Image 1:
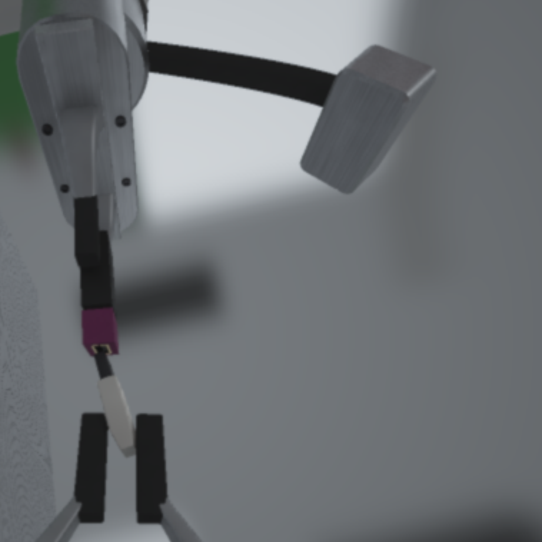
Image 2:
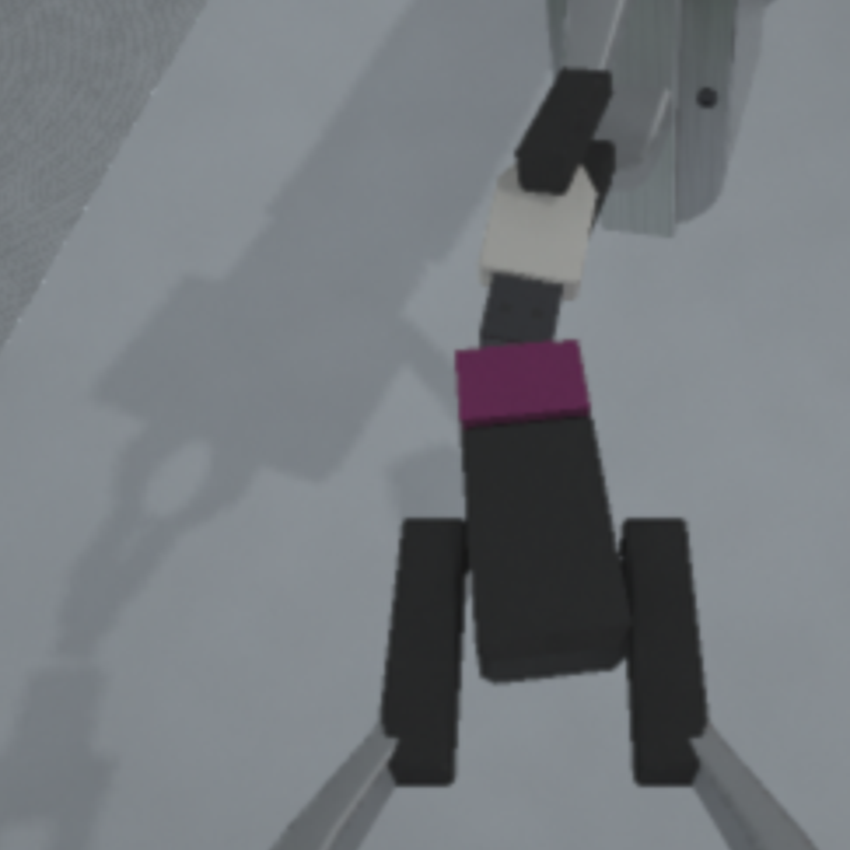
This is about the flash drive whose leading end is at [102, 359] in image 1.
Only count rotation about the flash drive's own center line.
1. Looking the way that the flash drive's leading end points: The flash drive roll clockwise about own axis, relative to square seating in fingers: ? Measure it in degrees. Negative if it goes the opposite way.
-11.2

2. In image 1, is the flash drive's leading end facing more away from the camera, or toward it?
Away
